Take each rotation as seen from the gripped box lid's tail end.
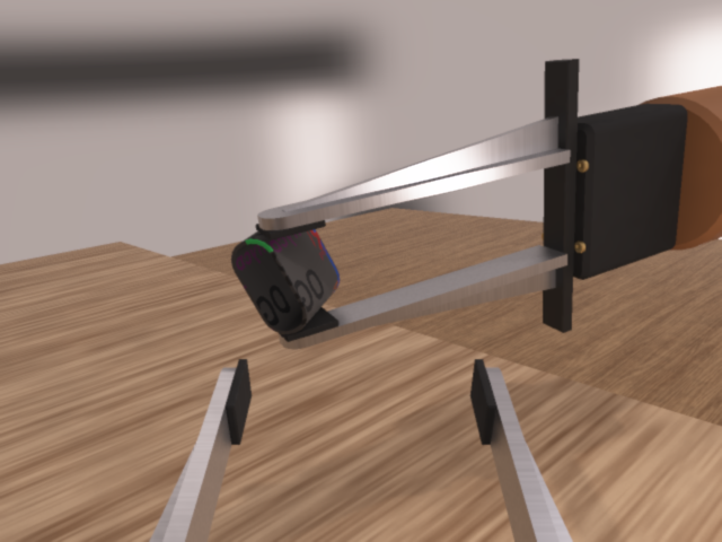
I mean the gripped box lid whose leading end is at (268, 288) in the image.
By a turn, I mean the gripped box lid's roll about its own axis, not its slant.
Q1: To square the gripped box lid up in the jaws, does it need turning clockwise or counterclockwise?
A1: Counterclockwise
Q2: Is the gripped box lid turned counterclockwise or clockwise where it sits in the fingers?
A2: Clockwise
